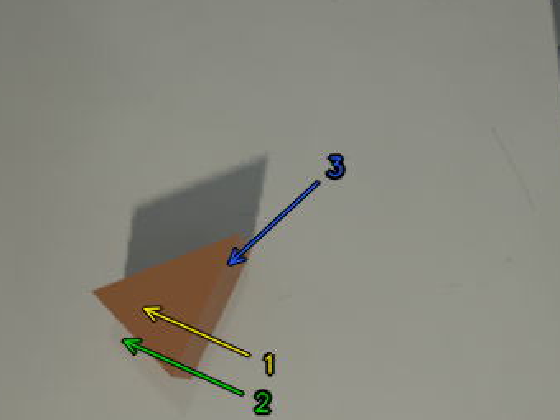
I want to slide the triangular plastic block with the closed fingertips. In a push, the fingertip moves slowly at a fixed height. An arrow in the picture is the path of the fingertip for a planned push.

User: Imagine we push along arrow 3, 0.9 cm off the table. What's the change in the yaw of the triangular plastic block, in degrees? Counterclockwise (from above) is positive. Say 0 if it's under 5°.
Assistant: 0
